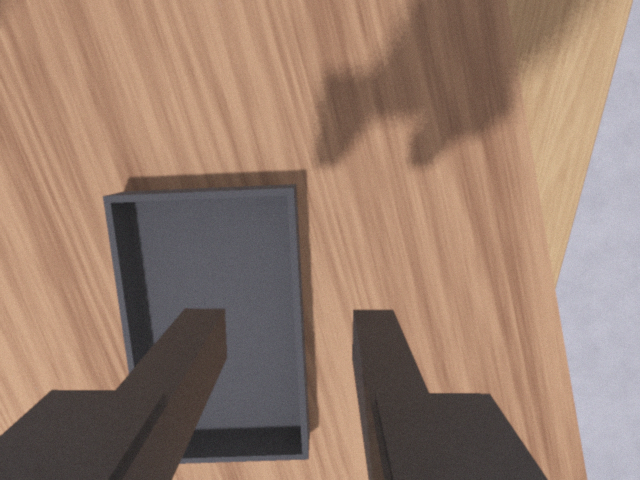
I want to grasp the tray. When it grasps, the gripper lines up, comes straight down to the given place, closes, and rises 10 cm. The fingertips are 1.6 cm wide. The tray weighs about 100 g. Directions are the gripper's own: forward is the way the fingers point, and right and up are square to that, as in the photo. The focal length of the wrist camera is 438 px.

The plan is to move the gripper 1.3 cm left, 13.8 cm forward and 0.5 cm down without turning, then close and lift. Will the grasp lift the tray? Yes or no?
Yes

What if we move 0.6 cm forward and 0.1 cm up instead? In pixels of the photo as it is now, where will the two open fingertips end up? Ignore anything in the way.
(230, 320) and (351, 321)

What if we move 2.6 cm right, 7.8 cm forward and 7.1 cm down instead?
(314, 398) and (389, 399)
